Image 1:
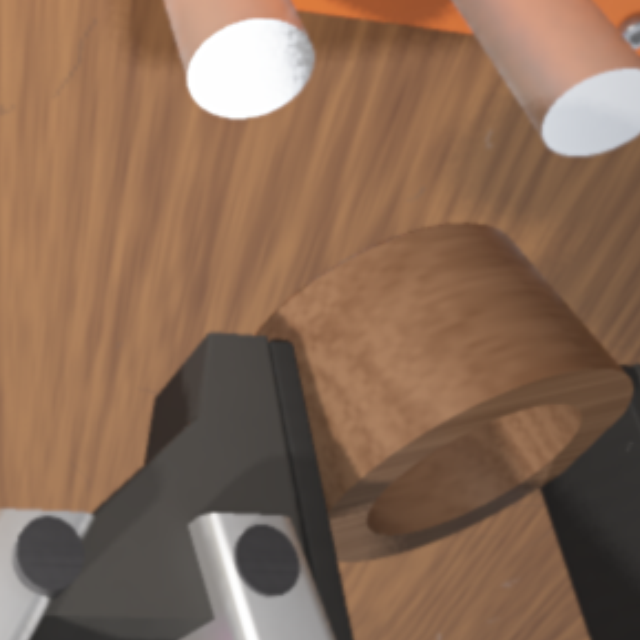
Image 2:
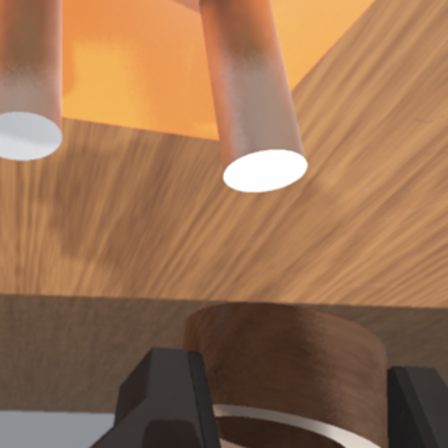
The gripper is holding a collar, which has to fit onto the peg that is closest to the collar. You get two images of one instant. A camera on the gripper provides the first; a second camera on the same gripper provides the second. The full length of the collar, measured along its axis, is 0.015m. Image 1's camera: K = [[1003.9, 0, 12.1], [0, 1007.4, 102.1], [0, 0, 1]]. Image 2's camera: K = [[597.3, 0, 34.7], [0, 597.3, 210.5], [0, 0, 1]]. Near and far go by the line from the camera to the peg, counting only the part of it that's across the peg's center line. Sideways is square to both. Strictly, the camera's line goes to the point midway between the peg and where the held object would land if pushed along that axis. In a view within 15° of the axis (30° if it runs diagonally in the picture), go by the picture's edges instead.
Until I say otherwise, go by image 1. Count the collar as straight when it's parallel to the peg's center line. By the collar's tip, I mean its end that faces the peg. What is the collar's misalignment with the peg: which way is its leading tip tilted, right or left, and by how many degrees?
Left, 12 degrees
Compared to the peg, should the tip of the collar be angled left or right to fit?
Right.
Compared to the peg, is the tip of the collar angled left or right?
Left.
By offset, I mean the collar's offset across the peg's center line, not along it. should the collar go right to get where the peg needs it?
no
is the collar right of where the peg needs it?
yes
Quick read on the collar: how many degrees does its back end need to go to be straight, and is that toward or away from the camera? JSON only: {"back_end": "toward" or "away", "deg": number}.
{"back_end": "toward", "deg": 8}
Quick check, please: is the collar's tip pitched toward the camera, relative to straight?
Yes
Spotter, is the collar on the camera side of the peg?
No
